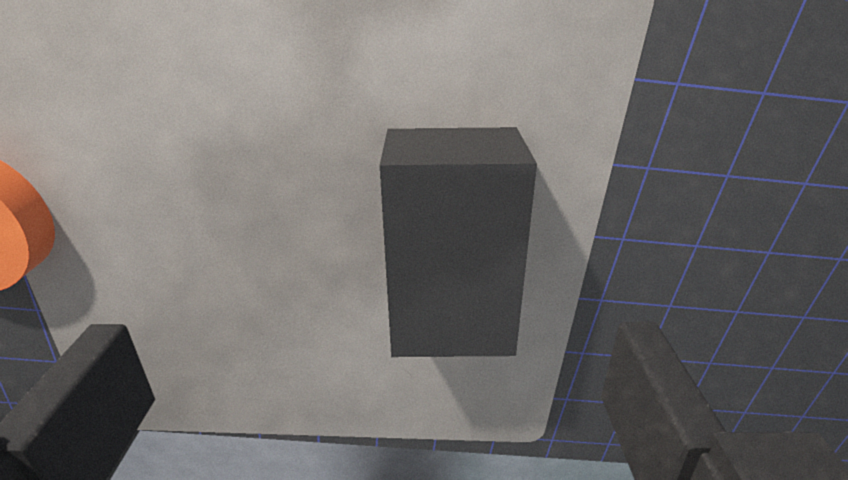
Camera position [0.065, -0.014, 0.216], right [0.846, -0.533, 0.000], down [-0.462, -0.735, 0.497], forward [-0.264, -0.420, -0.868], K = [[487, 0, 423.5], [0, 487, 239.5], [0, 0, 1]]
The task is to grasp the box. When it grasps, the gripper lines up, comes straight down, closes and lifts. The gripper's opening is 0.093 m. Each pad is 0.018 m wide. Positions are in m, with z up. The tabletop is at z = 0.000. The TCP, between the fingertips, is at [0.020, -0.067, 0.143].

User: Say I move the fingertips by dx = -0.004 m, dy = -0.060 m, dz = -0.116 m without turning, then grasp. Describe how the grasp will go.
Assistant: It's held firmly, and lifts cleanly.

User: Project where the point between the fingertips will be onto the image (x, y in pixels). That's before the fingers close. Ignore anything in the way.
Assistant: [465, 268]
